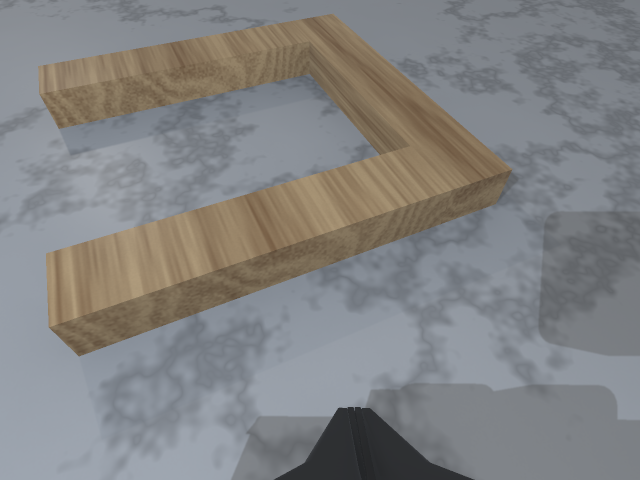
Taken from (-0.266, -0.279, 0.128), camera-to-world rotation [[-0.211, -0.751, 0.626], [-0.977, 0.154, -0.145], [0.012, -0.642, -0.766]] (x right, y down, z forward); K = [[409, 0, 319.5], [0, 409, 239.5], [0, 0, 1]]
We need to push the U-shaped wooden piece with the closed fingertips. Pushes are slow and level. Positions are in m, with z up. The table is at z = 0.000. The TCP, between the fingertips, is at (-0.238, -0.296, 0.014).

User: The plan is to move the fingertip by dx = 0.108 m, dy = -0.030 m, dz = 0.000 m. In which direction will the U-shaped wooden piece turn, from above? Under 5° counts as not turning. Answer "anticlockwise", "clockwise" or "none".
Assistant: anticlockwise

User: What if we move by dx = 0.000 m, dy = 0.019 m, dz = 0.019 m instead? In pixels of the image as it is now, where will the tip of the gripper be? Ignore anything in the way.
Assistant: (275, 419)
